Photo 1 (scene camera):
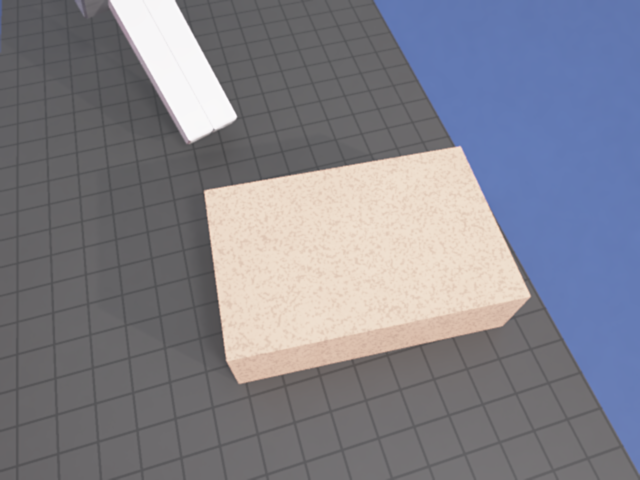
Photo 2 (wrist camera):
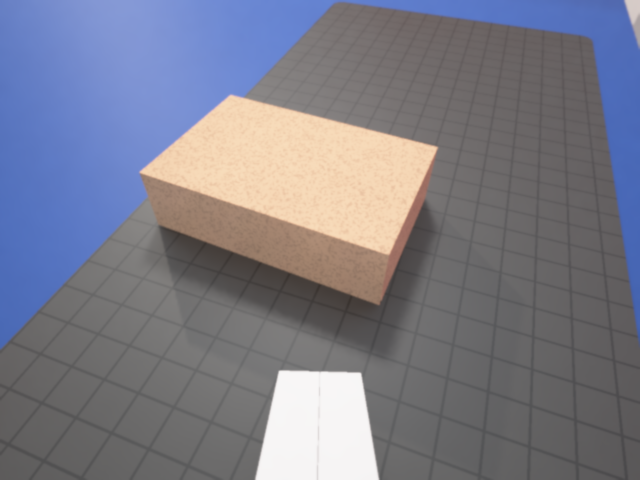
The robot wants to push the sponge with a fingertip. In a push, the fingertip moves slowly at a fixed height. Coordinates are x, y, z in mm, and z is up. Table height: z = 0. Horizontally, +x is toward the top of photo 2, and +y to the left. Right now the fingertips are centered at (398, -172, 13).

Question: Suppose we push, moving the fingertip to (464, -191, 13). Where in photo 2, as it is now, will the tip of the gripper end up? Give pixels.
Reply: (363, 234)

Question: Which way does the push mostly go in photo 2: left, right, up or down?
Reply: up

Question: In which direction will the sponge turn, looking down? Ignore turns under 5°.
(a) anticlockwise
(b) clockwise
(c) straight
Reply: a
